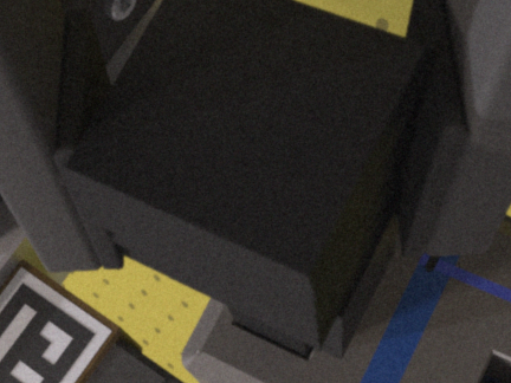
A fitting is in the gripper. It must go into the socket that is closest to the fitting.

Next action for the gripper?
It's lined up and straight, so slide it straight in.
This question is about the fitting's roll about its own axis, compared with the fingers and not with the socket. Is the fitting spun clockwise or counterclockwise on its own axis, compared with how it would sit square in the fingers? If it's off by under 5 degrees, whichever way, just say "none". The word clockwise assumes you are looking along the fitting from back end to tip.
clockwise
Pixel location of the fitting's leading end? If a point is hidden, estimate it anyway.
(288, 305)
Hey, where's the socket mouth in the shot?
(288, 304)
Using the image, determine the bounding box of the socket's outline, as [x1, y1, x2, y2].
[234, 253, 344, 358]
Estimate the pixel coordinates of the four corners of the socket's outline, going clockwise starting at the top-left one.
(270, 253), (344, 286), (308, 358), (234, 323)
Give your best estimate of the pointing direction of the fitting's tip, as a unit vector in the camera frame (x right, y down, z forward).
[0.19, 0.29, 0.94]
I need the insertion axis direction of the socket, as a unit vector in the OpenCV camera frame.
[0.19, 0.29, 0.94]
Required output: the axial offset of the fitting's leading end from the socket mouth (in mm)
0.4
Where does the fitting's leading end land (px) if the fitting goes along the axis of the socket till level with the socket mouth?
(288, 306)
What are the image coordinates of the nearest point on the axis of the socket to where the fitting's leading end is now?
(288, 303)
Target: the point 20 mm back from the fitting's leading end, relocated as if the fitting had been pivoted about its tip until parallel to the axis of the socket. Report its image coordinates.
(273, 241)
